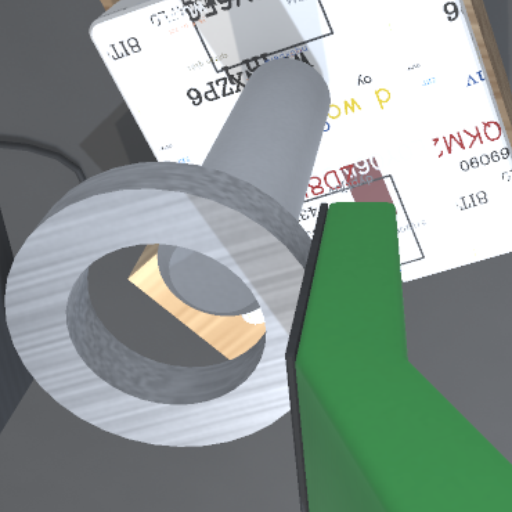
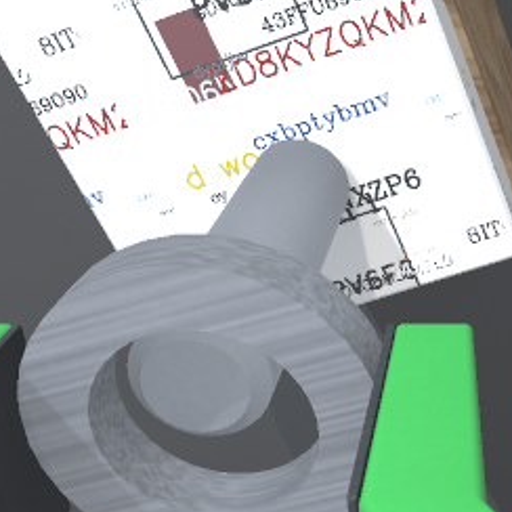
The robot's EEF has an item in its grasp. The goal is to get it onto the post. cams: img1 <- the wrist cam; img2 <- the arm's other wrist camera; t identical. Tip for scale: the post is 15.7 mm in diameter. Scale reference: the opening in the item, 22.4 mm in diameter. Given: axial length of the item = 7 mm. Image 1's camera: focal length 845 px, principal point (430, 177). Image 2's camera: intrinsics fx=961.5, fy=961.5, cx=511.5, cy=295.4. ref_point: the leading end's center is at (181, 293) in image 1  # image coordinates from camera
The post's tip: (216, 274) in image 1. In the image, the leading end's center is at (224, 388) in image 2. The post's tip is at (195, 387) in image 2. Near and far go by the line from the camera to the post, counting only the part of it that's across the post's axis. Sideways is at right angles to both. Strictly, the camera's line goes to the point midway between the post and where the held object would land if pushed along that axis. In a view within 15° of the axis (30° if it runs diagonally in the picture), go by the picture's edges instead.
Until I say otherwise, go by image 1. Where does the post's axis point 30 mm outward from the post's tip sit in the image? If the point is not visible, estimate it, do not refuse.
(142, 457)

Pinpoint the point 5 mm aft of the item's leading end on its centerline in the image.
(171, 318)

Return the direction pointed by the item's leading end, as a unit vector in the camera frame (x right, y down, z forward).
[-0.02, -0.45, 0.89]

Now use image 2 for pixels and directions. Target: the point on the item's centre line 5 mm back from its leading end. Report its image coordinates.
(210, 416)

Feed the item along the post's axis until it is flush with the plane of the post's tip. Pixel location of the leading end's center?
(229, 376)

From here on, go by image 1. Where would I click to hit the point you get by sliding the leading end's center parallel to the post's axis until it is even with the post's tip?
(186, 283)

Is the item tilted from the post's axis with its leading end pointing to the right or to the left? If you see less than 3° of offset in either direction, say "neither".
neither

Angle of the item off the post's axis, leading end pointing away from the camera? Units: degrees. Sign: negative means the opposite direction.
0.9

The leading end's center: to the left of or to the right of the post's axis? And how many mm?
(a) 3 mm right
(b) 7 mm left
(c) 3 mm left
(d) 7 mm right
c

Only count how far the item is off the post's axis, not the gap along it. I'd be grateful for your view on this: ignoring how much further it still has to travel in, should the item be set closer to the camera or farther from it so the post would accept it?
closer

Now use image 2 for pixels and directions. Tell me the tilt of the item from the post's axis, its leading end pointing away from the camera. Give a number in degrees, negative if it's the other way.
-0.9
